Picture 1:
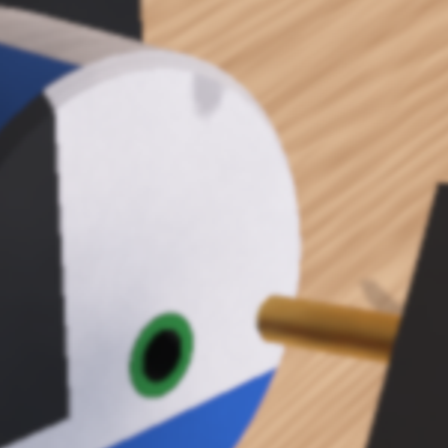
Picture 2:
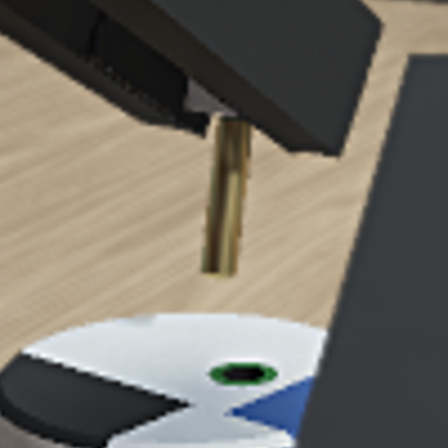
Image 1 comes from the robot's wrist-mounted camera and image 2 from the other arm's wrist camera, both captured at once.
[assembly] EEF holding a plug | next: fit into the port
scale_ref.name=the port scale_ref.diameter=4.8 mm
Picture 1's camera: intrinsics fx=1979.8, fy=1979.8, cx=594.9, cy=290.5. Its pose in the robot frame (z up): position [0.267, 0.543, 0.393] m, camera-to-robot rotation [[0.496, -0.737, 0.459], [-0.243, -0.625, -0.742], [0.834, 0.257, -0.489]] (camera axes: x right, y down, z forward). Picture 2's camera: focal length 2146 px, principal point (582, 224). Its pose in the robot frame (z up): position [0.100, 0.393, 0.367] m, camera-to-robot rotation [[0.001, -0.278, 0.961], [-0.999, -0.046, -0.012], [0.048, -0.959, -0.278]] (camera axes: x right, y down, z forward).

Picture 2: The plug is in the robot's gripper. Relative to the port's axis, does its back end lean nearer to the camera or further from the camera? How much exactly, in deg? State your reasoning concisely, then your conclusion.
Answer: If it were straight, the plug would be seen about 72° from end-on
It's seen about 83° from end-on
Its back end leans 83 - 72 = 11° further from the camera, so its tip points nearer to the camera
=> 11 degrees further

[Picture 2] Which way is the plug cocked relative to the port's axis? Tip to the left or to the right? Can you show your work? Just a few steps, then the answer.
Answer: Tip at (217, 277)
10 mm back along its center line: (227, 187)
If it were straight, that would be at (217, 189)
The difference has a component of 10.1 px to the right
At about 9.29 px/mm, that's 10.1 / 9.29 = 1.1 mm
Its back end leans asin(1.1 / 10) = 6° that way, so its tip points to the left
=> left

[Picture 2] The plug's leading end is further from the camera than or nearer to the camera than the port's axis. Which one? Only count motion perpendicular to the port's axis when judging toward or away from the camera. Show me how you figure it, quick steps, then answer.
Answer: Picture 2: tip at (217, 277), port at (243, 374)
Picture 1: tip at (264, 317), port at (161, 355)
Let g be the gap along the axis, d the offset away from picture 2's camera, and s the offset to the right in picture 2
s ≈ -2.8 mm
In picture 2 it looks 10.6 mm out along the axis: 0.94 g + 0.35 d = 10.6
In picture 1 it looks -5.7 mm across the axis (down is positive): -0.96 d + 0.27 s = -5.7
Solving: g = 9.4 mm, d = 5.2 mm
=> further

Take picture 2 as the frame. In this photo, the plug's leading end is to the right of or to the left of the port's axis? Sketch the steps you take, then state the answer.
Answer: Tip at (217, 277), port at (243, 374)
Gap along the axis ≈ 9.4 mm
Pushed straight in, it lands at (217, 358)
Its miss has a component of 25.8 px to the left
Scale that way ≈ 9.2 px/mm
Offset = 25.8 / 9.2 = 2.8 mm
=> left

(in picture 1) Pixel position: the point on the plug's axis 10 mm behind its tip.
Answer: (376, 336)

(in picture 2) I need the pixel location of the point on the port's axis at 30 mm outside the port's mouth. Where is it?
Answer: (244, 106)

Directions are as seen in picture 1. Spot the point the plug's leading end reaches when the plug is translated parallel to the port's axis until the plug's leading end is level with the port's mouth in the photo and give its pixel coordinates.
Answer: (178, 286)
